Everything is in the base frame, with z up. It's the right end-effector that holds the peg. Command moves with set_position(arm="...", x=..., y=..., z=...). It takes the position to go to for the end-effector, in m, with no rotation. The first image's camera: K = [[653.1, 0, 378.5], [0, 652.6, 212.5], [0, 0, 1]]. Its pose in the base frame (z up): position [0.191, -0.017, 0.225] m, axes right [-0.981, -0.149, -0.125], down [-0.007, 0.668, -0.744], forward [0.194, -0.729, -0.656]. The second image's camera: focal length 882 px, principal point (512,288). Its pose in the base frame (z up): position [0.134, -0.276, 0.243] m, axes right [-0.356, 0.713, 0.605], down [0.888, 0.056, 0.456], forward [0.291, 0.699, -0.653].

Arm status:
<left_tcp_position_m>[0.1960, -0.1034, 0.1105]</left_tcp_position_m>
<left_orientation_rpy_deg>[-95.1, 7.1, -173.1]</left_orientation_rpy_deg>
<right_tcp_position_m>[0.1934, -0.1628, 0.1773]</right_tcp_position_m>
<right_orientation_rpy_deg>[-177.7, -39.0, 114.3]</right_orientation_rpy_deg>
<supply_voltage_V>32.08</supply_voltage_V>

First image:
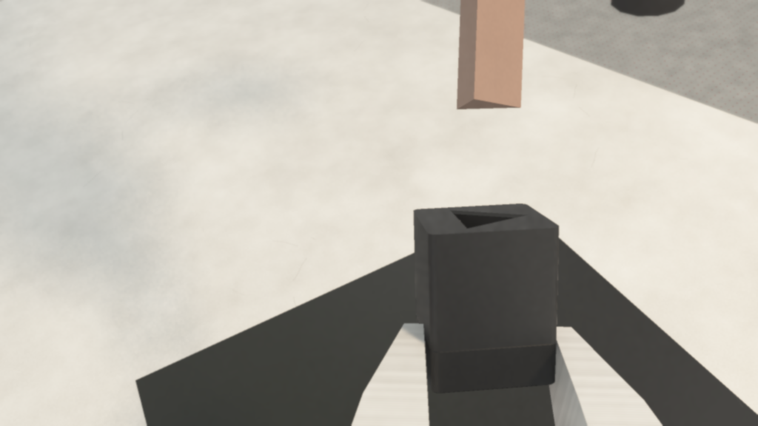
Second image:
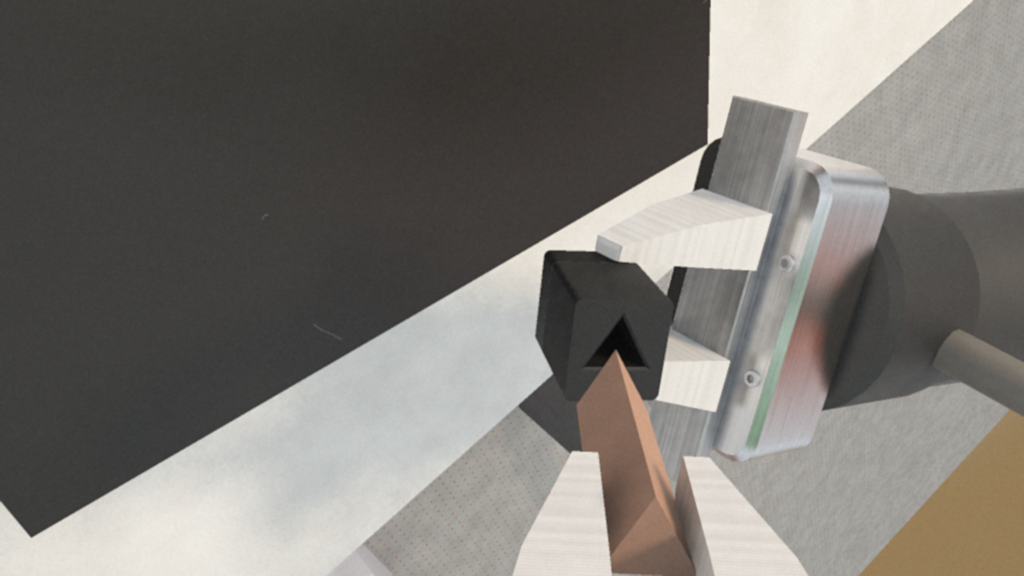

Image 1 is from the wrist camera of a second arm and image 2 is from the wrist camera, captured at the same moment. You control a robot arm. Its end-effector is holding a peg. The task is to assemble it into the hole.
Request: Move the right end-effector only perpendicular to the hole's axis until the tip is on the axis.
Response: set_position(arm="right", x=0.1936, y=-0.1551, z=0.1816)

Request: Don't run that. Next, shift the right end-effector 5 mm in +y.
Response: set_position(arm="right", x=0.1934, y=-0.1578, z=0.1773)
